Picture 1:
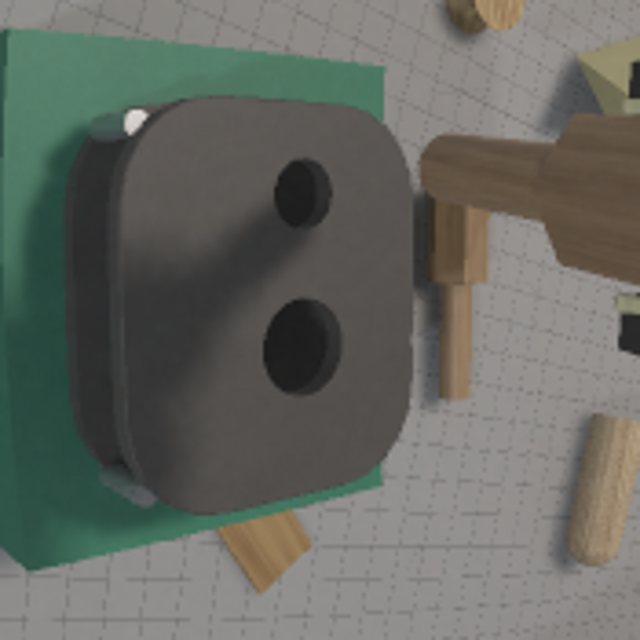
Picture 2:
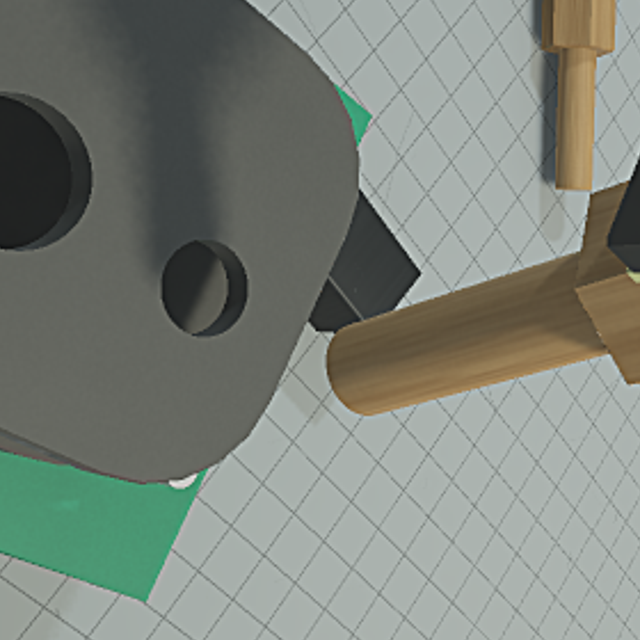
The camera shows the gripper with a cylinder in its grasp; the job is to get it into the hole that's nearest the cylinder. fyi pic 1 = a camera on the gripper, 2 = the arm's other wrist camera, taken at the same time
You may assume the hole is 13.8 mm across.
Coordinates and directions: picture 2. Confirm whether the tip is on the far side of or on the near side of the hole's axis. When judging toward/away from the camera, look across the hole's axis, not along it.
far side
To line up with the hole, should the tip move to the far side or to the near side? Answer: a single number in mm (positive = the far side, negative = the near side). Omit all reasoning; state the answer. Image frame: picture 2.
-1.7
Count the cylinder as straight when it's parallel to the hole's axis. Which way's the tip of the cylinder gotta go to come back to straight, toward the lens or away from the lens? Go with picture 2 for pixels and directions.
Away
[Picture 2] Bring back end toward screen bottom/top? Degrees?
Toward screen bottom, 16.1°
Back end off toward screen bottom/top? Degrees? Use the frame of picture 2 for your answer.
Toward screen top, 16.1°
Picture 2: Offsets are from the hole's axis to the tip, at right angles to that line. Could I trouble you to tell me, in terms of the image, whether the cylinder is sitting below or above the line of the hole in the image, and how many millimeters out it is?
Below, 8.9 mm
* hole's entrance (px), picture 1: (303, 194)
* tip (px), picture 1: (448, 167)
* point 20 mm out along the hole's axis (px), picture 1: (368, 195)
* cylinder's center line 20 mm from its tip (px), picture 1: (509, 176)
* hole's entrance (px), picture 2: (205, 288)
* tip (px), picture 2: (363, 370)
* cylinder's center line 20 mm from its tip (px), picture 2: (478, 336)
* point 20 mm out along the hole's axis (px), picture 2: (295, 294)
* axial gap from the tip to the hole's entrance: 32.7 mm
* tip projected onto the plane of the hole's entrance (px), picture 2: (210, 351)
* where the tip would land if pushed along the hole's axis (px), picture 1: (335, 168)
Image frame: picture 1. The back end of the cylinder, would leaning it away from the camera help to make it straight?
Yes
